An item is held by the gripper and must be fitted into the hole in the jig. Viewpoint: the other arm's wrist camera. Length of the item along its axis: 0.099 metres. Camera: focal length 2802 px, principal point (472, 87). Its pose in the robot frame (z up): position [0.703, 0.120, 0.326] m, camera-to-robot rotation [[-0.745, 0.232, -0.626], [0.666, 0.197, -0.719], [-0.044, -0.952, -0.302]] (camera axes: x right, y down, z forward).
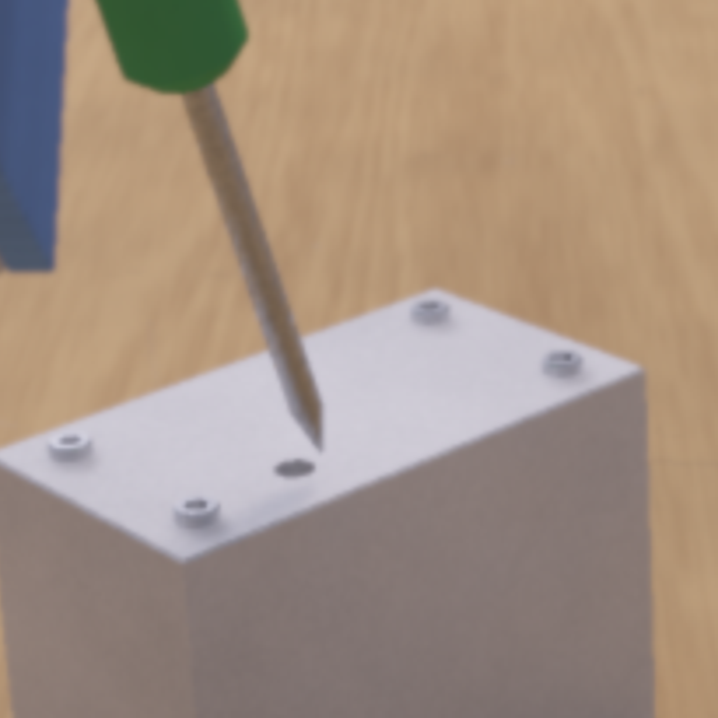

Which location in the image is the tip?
(321, 451)
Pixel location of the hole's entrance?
(294, 468)
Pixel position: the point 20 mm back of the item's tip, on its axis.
(254, 255)
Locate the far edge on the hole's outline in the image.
(294, 459)
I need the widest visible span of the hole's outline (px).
43
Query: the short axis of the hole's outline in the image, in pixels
18
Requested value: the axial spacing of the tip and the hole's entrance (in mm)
2.6
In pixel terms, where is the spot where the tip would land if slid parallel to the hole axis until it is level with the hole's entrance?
(323, 479)
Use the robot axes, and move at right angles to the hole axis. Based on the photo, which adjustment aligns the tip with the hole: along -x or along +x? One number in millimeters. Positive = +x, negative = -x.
0.4
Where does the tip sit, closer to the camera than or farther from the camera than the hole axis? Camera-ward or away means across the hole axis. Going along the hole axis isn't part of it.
Closer
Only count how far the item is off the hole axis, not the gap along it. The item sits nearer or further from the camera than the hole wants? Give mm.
Nearer, 2.5 mm.
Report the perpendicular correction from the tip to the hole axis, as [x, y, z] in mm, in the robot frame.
[0.4, -3.4, 0.0]
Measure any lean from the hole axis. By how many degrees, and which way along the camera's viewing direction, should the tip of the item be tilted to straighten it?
8° toward the camera
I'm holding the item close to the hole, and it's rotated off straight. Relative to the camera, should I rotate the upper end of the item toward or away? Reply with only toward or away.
away
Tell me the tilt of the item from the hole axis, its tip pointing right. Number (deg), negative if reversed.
13
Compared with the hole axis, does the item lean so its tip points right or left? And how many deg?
13 degrees right
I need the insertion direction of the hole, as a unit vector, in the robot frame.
[0.00, 0.00, -1.00]
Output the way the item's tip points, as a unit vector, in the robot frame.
[-0.26, 0.03, -0.97]
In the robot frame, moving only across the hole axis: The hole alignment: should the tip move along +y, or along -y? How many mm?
3.4 mm -y
